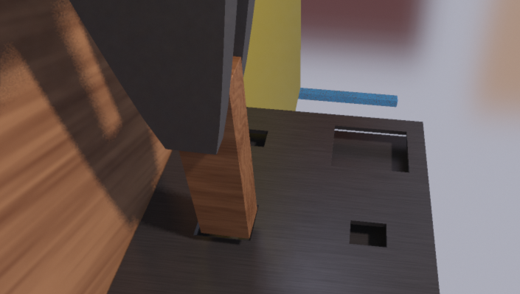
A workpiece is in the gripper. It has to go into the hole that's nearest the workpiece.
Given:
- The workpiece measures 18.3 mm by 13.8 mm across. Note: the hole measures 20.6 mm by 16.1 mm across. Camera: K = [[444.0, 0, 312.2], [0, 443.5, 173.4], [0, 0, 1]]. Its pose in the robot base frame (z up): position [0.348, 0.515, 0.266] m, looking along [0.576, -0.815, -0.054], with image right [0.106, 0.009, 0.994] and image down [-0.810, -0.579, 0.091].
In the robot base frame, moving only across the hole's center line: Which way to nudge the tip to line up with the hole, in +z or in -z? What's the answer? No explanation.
-z

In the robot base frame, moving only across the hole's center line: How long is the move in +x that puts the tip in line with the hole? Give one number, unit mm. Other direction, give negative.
5.1

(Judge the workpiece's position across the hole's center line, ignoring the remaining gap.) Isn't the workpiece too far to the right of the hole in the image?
Yes

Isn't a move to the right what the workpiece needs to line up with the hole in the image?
No

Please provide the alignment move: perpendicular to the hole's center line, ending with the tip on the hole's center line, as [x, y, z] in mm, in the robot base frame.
[5.1, -0.6, -3.1]

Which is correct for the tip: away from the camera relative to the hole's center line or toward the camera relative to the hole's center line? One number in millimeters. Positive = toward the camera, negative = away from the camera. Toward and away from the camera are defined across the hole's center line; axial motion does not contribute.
5.9

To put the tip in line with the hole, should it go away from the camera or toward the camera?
Away

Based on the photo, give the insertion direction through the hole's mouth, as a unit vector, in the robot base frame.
[-0.13, -0.99, 0.00]

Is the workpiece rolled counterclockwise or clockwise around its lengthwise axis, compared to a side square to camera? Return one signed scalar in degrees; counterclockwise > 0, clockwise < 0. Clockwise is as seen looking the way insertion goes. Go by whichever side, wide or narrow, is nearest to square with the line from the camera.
-23

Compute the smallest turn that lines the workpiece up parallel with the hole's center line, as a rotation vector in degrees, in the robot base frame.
[0, 0, 0]
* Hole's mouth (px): [227, 219]
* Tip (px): [229, 221]
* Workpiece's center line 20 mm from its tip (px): [223, 187]
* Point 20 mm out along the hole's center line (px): [220, 187]
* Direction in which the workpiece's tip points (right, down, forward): [-0.03, 0.68, 0.74]
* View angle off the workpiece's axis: 37 deg
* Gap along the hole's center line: 6.4 mm
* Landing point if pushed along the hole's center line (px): [231, 230]
